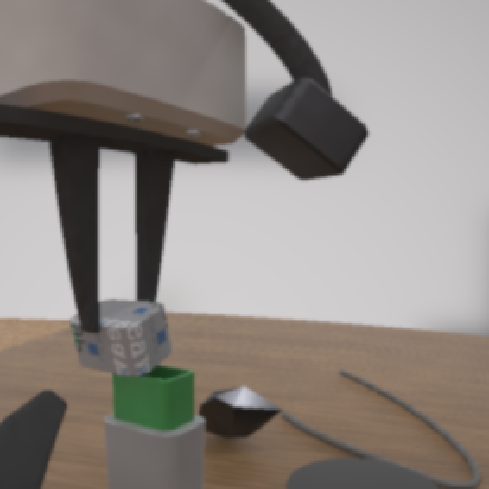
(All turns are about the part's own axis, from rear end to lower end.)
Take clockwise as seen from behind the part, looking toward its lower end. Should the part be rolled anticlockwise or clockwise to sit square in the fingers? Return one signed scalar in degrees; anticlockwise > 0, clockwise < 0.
0
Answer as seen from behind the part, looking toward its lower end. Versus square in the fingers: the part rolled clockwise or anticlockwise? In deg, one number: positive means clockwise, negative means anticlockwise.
0
